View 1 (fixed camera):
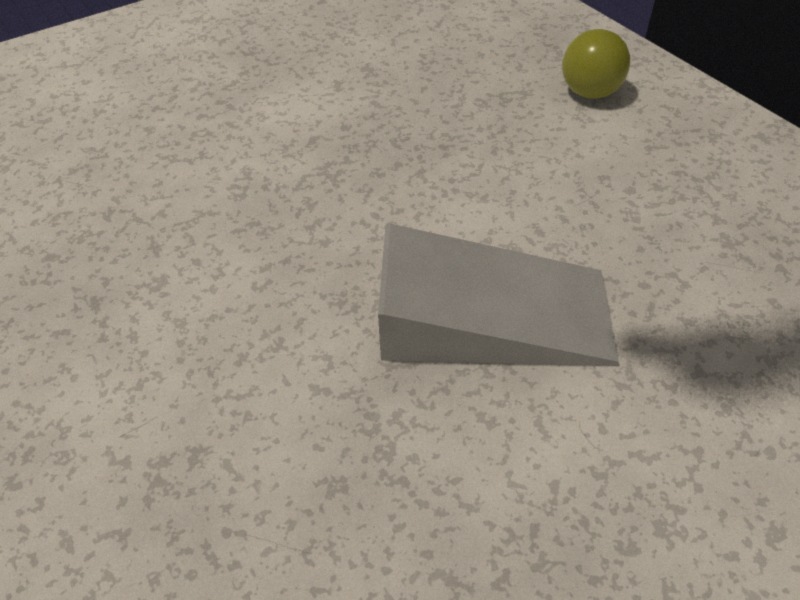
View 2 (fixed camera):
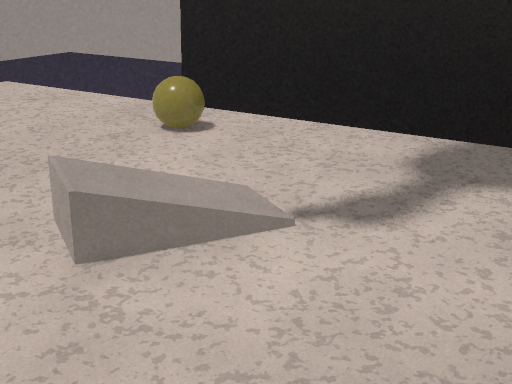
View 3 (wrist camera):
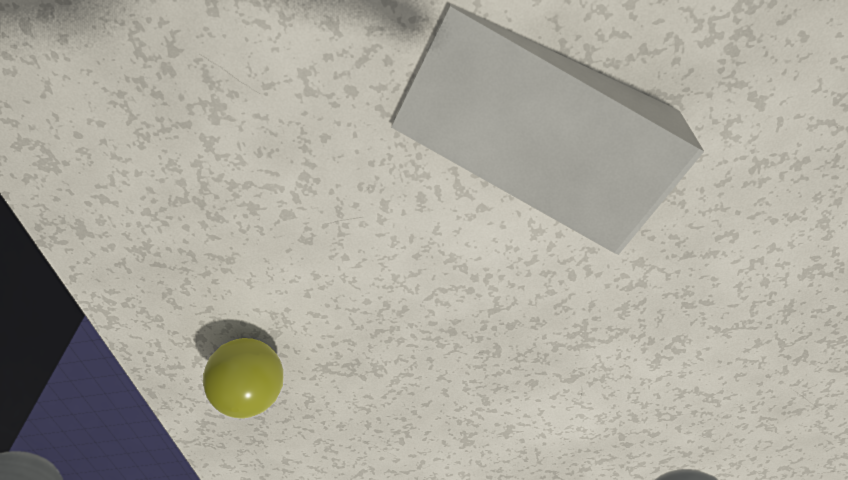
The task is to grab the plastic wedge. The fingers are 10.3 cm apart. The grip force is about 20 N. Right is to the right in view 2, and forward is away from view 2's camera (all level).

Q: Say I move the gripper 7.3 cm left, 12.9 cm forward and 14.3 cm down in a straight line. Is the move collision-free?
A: Yes
